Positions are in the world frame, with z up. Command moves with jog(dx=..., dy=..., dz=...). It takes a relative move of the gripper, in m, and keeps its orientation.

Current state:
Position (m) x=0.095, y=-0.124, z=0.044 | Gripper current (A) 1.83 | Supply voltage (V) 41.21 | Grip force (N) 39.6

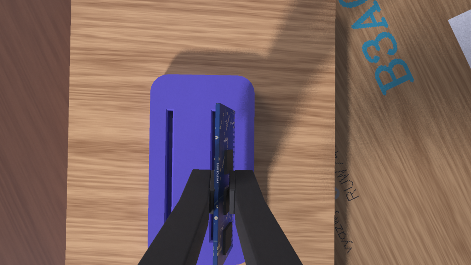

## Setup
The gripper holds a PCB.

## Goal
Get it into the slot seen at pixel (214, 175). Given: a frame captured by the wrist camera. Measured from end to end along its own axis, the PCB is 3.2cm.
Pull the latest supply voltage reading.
41.21 V
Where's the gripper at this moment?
x=0.095, y=-0.124, z=0.044
